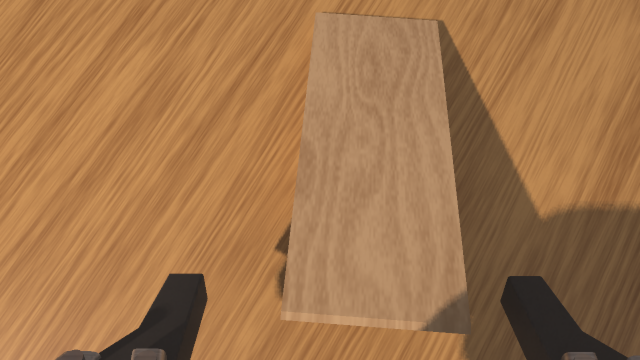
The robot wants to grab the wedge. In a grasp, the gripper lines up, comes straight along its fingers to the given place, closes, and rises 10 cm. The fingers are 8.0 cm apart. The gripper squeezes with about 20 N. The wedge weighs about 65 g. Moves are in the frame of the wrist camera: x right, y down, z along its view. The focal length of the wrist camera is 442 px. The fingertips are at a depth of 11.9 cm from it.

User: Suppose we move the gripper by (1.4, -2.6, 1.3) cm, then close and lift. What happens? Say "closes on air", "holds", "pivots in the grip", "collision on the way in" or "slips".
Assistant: holds

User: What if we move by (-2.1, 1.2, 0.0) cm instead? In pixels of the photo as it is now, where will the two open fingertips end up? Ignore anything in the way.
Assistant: (128, 331) and (426, 333)
